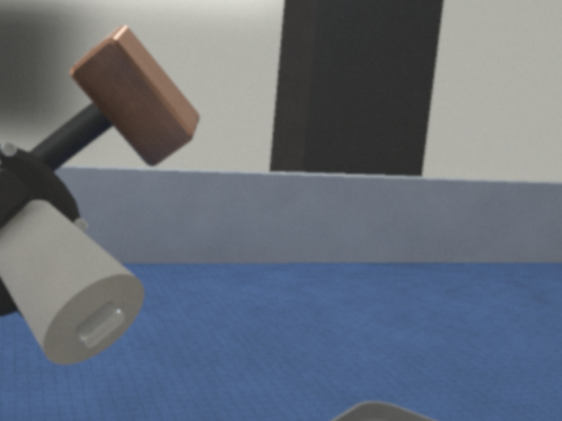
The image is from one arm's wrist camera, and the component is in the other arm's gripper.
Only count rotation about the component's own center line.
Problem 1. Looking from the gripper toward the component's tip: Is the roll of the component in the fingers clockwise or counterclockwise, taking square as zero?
counterclockwise
